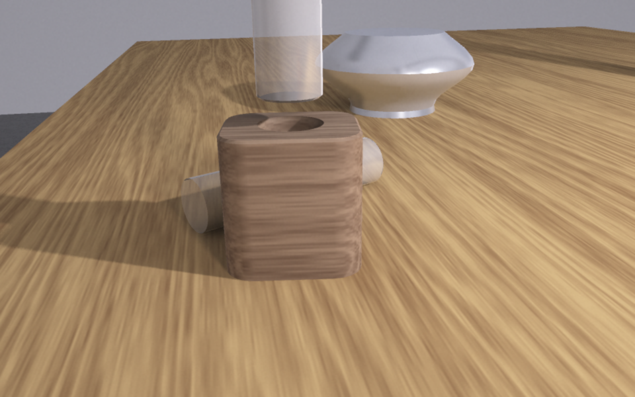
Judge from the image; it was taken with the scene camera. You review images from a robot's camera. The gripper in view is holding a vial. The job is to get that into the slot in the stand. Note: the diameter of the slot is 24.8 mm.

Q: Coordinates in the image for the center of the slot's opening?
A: (290, 123)

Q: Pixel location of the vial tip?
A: (289, 96)

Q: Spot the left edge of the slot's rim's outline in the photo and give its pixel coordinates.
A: (256, 124)

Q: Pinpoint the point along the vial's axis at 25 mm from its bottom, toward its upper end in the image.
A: (287, 25)

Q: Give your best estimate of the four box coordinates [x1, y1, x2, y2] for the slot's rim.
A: [256, 115, 323, 131]

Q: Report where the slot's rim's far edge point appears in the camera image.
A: (290, 116)

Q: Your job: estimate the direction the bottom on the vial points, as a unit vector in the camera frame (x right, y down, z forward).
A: [0.02, 0.94, 0.35]

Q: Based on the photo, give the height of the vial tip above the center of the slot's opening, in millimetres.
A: 9.8 mm

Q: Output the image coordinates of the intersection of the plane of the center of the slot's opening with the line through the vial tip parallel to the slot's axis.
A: (290, 123)
